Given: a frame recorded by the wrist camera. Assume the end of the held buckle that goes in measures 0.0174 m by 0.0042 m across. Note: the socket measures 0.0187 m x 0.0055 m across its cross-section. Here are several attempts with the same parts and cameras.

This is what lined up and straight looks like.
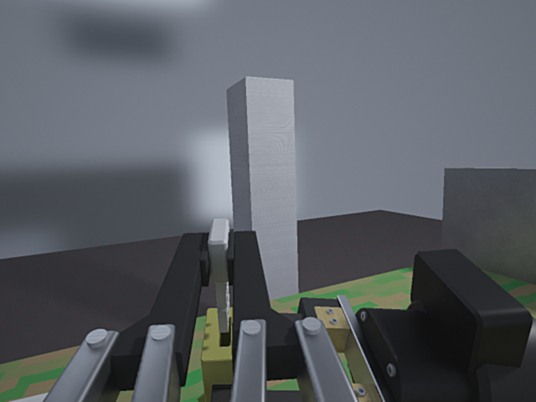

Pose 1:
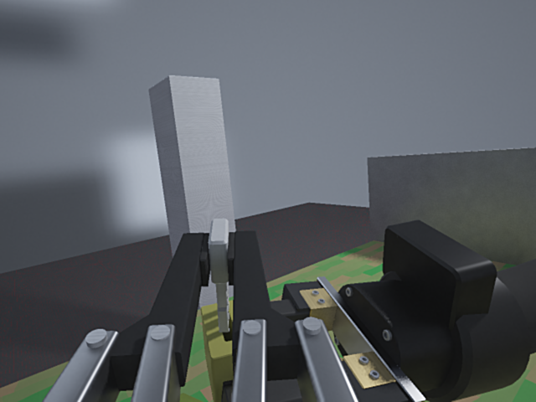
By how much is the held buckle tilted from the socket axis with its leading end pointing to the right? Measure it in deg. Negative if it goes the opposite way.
0
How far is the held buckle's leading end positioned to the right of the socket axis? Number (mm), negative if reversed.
-0.9
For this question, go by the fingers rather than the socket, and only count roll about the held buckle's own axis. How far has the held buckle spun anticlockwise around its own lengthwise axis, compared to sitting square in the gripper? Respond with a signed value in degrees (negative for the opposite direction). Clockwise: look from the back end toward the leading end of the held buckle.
+1
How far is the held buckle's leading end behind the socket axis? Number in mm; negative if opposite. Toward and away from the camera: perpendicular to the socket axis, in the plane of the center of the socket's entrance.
+3.7
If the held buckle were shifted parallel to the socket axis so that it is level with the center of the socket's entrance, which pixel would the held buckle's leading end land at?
[224, 319]

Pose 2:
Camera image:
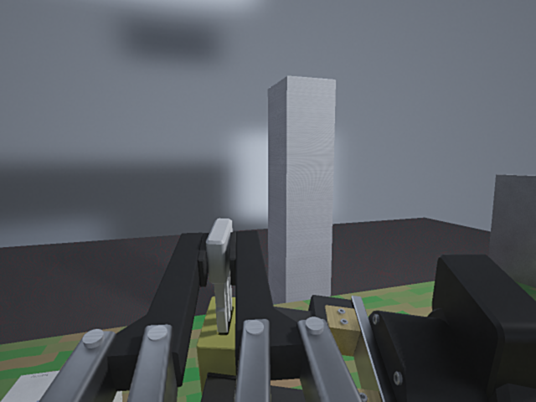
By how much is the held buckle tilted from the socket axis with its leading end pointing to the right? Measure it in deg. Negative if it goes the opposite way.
0
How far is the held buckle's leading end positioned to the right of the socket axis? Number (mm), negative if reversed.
-0.1
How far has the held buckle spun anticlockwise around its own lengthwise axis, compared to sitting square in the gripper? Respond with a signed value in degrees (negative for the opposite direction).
-7
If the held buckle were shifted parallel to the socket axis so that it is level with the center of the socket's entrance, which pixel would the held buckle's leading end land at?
[225, 319]

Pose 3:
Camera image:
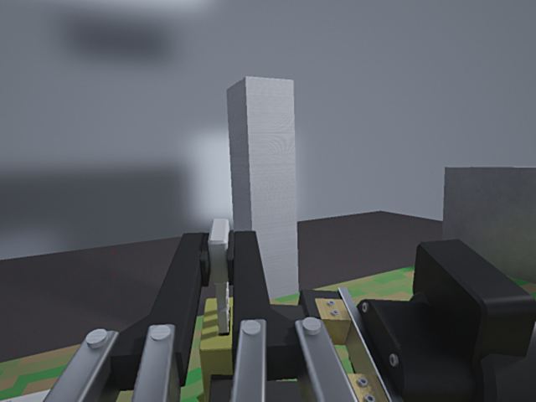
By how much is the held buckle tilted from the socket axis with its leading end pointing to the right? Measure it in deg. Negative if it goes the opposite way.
0
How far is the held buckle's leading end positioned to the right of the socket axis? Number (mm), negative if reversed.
0.0
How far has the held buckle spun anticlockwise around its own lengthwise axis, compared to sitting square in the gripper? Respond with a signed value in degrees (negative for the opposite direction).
0
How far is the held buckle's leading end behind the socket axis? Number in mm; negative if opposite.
+0.2
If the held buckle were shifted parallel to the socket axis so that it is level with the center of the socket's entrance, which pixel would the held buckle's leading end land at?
[224, 320]

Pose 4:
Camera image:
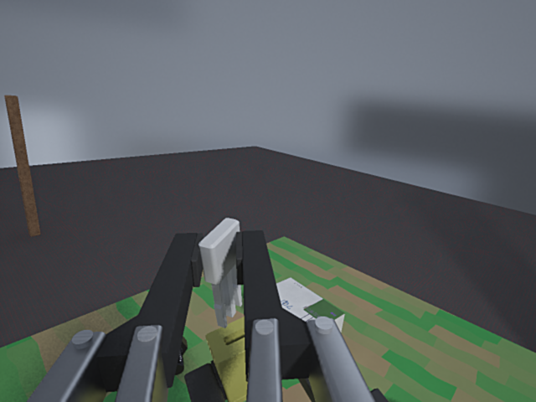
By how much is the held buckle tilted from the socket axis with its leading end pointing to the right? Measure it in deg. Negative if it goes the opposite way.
-5
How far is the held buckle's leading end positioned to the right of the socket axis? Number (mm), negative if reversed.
-3.4
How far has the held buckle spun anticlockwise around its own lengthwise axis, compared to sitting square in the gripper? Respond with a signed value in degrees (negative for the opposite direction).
-29
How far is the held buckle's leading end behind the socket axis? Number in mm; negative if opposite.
+2.1
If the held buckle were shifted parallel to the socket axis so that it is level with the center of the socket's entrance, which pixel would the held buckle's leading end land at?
[235, 332]

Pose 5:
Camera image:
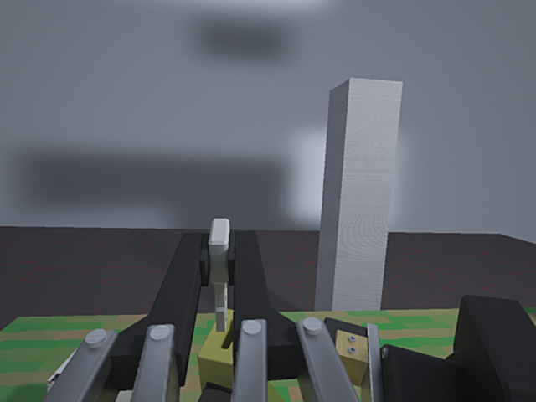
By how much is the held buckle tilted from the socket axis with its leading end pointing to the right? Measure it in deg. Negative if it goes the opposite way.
-2
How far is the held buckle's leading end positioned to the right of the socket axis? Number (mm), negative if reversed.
-3.1
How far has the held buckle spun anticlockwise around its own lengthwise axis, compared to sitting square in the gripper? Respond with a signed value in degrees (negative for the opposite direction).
0
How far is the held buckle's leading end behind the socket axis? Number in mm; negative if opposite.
-2.4
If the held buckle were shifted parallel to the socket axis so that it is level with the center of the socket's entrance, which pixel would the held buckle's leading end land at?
[223, 338]

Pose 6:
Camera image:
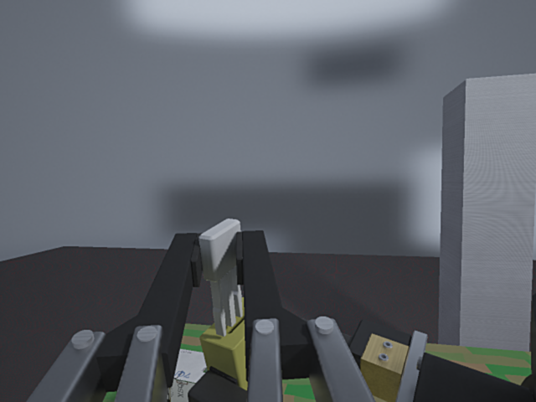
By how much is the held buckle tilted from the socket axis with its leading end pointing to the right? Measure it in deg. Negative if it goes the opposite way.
-5
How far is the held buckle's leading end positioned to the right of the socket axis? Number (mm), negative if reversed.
-3.8
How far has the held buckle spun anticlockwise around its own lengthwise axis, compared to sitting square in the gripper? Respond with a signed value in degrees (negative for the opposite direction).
-31
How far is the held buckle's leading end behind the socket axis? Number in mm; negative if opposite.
-3.9
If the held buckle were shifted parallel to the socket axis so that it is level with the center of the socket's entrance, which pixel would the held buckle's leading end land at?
[230, 327]

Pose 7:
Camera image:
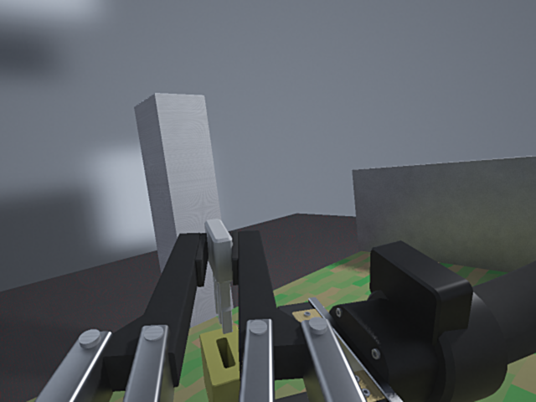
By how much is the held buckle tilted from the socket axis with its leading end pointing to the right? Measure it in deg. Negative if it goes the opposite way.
0
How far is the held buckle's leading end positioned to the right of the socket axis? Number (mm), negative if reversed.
+0.3
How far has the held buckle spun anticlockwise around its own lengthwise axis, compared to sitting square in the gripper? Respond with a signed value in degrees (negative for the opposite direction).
+16
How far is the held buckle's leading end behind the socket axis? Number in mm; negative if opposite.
+0.1
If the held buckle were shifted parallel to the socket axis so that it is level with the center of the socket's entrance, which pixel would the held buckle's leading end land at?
[226, 351]
